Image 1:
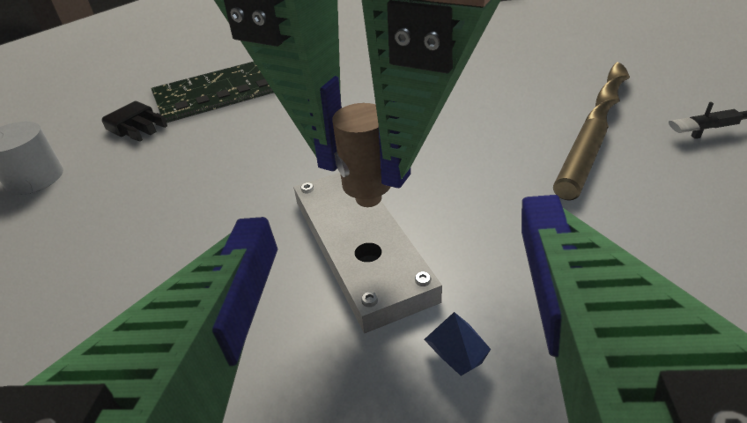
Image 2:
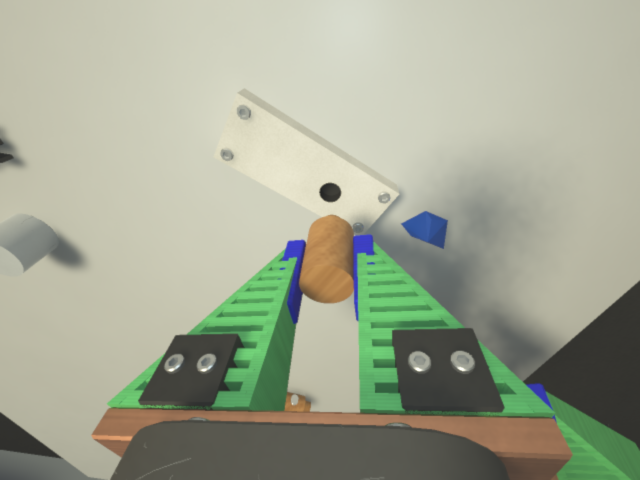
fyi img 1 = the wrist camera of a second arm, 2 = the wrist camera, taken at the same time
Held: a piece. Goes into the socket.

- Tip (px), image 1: (368, 199)
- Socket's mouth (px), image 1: (368, 252)
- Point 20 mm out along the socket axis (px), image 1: (364, 216)
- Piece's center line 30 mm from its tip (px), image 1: (361, 132)
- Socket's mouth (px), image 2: (330, 192)
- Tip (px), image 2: (332, 223)
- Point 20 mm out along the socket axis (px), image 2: (327, 213)
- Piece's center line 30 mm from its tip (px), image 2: (327, 273)
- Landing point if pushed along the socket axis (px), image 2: (335, 191)
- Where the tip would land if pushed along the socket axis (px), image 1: (373, 253)
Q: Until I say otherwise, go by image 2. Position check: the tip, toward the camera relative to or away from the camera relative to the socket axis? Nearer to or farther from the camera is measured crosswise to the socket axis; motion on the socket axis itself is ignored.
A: Toward
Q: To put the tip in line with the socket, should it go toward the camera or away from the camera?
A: Away
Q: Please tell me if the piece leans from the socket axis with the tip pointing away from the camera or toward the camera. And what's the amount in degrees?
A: Toward, 1 deg
